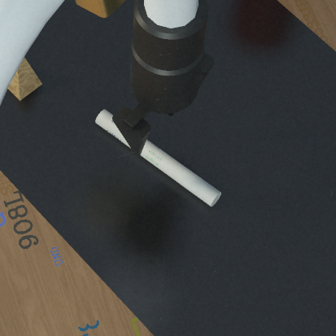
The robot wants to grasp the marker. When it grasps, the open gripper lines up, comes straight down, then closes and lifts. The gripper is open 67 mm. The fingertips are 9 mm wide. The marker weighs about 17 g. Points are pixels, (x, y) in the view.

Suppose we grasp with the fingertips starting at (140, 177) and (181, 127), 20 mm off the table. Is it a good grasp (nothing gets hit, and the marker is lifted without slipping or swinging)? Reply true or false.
false
